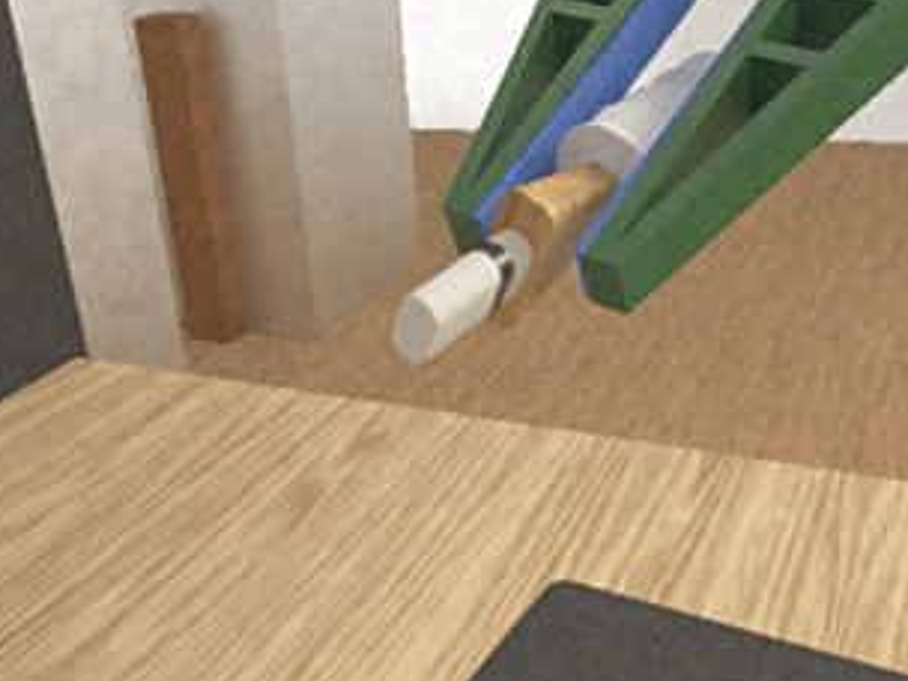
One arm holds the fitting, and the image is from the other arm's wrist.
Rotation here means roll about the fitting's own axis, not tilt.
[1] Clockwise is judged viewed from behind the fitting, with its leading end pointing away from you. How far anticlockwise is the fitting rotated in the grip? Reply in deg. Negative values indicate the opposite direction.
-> 18.6
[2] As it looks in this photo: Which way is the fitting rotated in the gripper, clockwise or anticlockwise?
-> Clockwise
